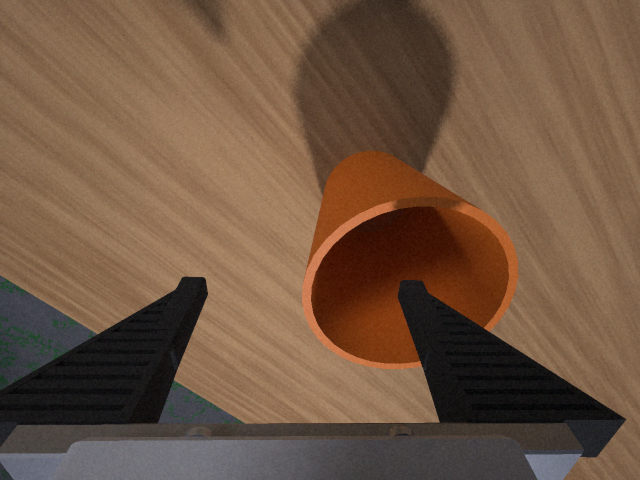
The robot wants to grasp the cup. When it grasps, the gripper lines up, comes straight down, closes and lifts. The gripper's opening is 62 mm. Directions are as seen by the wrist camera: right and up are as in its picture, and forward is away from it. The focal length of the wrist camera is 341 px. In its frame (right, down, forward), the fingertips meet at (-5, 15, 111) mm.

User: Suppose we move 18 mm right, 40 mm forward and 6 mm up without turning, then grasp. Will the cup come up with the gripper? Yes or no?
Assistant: Yes

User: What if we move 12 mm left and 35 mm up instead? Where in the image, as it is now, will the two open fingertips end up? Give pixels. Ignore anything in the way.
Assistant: (168, 177) and (361, 182)
